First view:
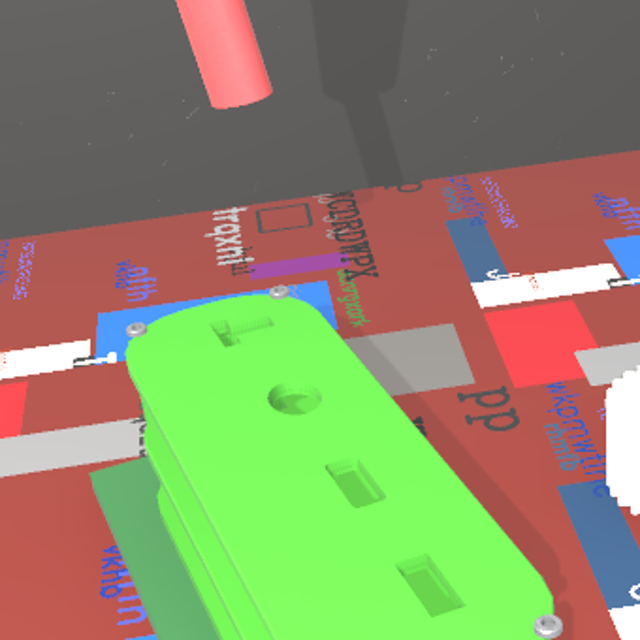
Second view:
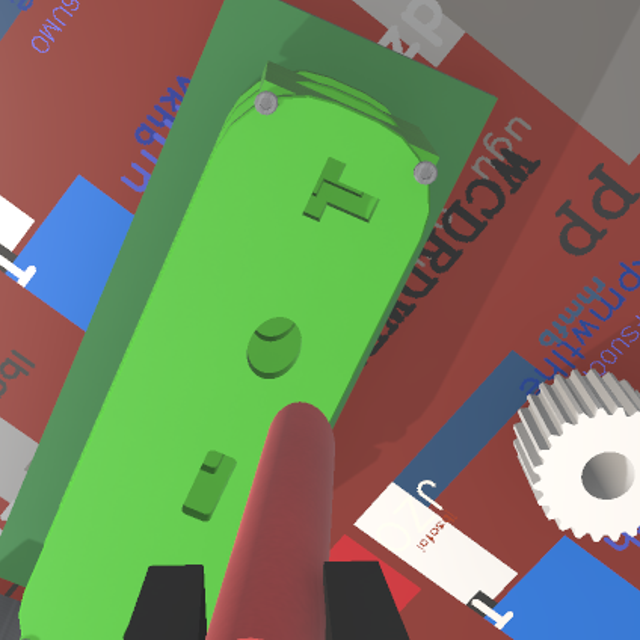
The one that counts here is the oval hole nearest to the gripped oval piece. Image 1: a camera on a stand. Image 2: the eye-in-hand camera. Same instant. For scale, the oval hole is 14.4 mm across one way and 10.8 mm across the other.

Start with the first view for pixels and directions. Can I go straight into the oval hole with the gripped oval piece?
No. Tilt the gripped oval piece's rear end 10° right and 7° toward the camera, pivoting on its tip. Twist it 25° clockwise, as seen from its rear end. Shift the gripped oval piece 0.13 cm right and 0.93 cm toward the camera. Then guide it straight in.

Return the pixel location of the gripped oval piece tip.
(242,98)

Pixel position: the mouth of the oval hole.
(294,397)

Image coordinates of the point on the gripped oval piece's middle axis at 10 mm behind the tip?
(224,46)

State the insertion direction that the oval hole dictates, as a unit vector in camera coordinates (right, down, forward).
[0.09, 0.83, 0.55]

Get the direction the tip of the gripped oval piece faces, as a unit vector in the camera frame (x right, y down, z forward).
[0.27, 0.85, 0.45]

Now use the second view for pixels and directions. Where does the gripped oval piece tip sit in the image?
(300,447)

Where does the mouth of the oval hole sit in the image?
(274,348)

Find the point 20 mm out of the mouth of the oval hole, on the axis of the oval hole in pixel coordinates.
(272,386)

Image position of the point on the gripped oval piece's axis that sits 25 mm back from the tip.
(291,499)

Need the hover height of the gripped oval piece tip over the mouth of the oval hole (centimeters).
6.11 cm

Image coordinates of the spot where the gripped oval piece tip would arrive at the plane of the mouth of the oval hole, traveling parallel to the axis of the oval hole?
(297,311)

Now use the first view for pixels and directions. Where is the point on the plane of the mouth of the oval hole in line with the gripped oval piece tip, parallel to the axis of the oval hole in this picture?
(285,376)

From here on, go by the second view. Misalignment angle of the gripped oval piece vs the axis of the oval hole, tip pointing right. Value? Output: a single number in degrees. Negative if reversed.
3

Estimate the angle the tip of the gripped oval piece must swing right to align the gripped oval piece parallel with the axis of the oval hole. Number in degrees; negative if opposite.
-3
